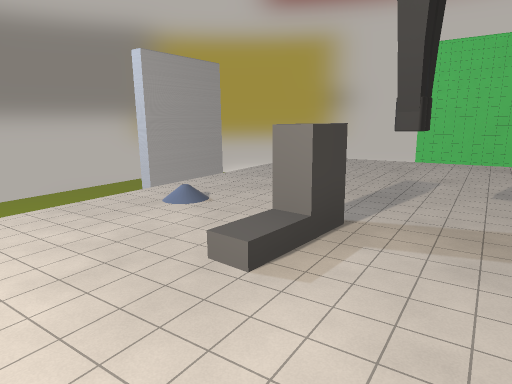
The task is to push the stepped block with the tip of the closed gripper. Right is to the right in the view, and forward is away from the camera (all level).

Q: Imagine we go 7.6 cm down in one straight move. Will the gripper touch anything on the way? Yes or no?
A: Yes
